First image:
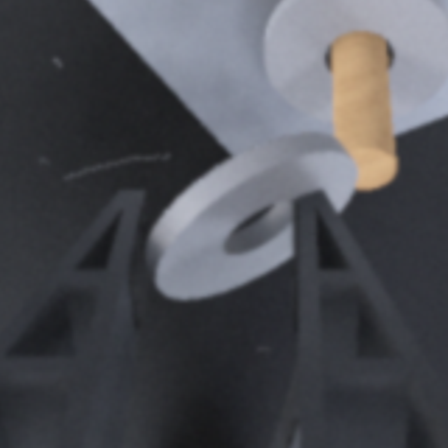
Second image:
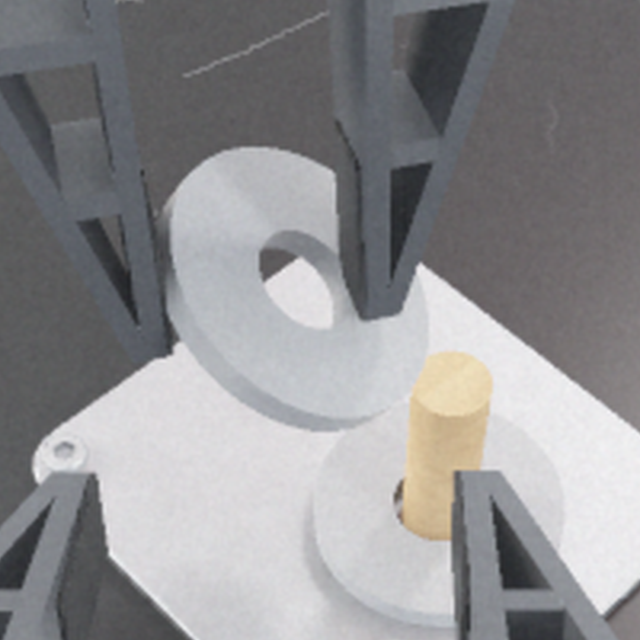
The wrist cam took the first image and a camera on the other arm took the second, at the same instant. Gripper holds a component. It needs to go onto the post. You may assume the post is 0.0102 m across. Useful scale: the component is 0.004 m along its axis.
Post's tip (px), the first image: (365, 169)
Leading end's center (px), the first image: (246, 208)
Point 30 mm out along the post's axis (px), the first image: (373, 319)
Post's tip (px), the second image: (452, 382)
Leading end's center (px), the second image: (287, 295)
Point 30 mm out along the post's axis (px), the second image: (471, 216)
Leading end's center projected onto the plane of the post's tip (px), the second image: (290, 369)
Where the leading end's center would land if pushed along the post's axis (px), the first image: (249, 141)

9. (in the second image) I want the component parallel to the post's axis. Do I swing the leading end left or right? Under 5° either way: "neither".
Right

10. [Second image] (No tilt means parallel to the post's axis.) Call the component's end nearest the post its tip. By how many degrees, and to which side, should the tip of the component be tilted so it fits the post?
34° to the right

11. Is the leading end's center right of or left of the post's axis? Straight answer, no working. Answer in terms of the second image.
Left

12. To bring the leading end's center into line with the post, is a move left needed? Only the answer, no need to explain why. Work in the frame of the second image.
No

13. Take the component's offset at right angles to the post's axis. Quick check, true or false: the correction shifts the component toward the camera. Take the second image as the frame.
True

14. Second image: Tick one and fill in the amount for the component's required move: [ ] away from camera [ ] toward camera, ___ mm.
Toward camera, 1.2 mm

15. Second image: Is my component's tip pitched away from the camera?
Yes.

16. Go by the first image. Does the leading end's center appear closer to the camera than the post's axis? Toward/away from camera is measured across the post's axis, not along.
Yes

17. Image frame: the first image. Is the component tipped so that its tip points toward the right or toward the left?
Its tip points toward the left.
